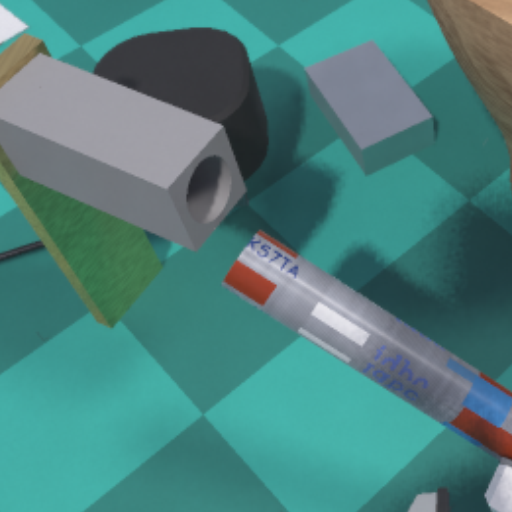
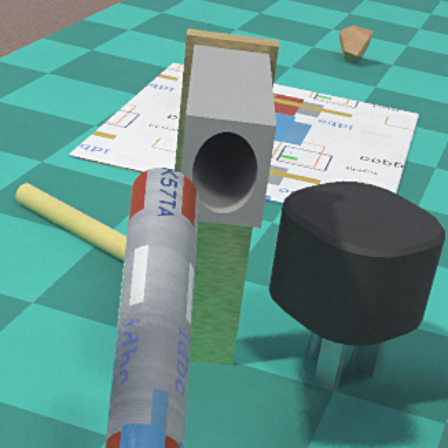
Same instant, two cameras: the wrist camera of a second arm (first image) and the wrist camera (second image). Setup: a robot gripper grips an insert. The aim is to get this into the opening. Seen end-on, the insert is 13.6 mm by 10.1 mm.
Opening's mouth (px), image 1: [209, 190]
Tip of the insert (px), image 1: [240, 257]
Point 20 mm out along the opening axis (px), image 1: [312, 232]
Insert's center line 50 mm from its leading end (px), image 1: [502, 424]
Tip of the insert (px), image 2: [165, 198]
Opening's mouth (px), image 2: [224, 173]
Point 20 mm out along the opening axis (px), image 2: [223, 228]
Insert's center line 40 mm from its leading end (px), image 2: [145, 440]
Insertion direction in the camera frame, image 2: [-0.01, -0.58, 0.81]
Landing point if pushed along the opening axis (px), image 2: [170, 165]
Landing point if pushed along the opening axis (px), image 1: [174, 229]
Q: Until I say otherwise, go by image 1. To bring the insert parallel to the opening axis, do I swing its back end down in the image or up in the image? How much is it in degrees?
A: Up, 10°
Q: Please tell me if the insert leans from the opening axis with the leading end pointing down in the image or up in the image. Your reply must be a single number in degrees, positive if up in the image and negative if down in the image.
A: 10
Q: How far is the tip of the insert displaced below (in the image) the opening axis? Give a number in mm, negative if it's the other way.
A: 8
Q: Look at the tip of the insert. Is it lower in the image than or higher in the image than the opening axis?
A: Lower
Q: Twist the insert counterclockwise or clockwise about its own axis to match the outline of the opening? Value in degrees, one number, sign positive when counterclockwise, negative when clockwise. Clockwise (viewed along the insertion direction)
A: -9
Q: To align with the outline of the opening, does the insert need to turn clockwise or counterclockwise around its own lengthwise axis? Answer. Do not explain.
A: Clockwise
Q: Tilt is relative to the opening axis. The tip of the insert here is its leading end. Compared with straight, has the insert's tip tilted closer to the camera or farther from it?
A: Closer to the camera.
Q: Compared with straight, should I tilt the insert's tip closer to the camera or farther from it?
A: Farther from the camera.
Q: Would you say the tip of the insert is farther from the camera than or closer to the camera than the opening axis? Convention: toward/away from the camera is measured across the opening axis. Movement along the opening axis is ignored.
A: Closer
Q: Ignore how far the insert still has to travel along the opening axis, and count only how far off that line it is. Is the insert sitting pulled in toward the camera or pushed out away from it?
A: Pulled in toward the camera, 4 mm.
